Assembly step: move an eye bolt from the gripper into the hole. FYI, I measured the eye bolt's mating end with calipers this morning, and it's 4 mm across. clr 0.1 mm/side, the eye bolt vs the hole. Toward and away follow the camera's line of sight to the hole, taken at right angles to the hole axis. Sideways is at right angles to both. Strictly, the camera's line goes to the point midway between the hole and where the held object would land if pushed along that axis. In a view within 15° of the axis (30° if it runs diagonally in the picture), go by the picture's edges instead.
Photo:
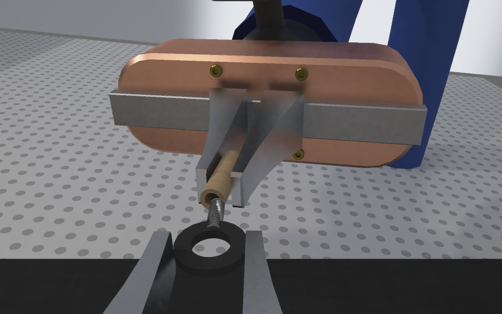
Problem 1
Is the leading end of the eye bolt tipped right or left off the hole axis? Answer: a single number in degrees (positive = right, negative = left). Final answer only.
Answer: -10
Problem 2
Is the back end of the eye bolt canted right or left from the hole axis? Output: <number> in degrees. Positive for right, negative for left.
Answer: 10
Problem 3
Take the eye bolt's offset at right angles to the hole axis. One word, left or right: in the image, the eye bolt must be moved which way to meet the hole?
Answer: left
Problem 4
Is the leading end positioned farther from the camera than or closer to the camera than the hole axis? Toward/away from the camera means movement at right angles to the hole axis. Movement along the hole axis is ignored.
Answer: closer
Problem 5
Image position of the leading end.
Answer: (217, 204)
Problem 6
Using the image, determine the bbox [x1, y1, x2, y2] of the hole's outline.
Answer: [204, 193, 220, 206]
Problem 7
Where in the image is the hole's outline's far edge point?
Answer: (209, 205)
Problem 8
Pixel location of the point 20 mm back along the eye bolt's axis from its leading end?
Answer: (209, 257)
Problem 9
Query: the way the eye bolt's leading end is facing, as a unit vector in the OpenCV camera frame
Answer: [0.01, -0.46, 0.89]
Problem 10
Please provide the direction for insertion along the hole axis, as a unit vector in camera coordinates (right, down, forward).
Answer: [0.20, -0.45, 0.87]
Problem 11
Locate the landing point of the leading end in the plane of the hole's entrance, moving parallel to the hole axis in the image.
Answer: (219, 200)
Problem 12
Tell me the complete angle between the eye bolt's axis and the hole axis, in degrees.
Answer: 11°
